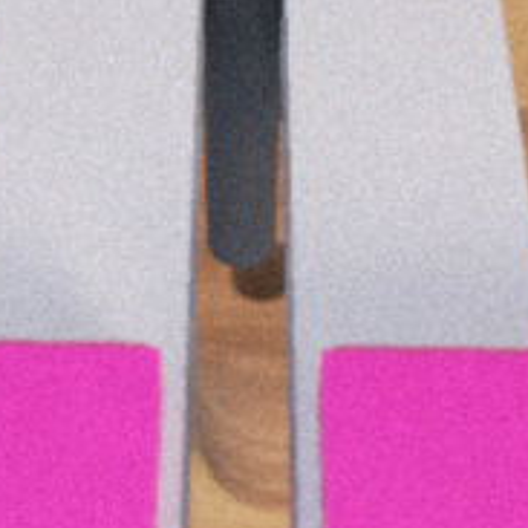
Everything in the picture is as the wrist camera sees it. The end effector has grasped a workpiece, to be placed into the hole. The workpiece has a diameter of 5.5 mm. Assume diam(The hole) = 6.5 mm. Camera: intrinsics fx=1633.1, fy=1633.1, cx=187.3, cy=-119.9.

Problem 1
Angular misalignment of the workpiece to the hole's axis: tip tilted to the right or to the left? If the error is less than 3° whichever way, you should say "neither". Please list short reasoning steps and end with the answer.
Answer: Tip at (241, 239)
20 mm back along its center line: (242, 68)
If it were straight, that would be at (213, 69)
The difference has a component of 28.9 px to the right
At about 14.29 px/mm, that's 28.9 / 14.29 = 2.0 mm
Its tail end leans asin(2.0 / 20) = 6° that way, so its tip points to the left
=> left

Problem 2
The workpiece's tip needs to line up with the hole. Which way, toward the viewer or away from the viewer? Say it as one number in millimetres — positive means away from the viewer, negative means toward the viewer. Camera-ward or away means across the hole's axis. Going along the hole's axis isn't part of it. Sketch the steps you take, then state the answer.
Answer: Tip at (241, 239), hole at (264, 265)
Gap along the axis ≈ 16.2 mm
Pushed straight in, it lands at (259, 353)
Its miss has a component of 85.5 px toward the viewer
Scale that way ≈ 9.94 px/mm
Offset = 85.5 / 9.94 = 8.6 mm
=> +8.6

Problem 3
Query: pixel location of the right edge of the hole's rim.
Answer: (300, 260)

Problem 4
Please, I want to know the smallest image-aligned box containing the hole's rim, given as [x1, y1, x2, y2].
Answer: [228, 235, 300, 296]

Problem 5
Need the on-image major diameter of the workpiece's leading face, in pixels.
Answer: 70 px

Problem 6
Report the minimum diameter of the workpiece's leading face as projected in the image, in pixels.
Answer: 58 px

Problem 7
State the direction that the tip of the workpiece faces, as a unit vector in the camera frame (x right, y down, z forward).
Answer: [0.02, 0.74, 0.67]

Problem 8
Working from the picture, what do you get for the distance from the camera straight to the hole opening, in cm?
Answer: 14.9 cm

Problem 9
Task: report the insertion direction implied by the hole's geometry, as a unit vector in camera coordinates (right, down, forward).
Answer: [0.12, 0.74, 0.66]

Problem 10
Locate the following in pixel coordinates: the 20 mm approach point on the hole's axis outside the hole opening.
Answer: (242, 120)

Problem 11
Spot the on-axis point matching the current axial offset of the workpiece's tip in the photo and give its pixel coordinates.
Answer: (246, 150)
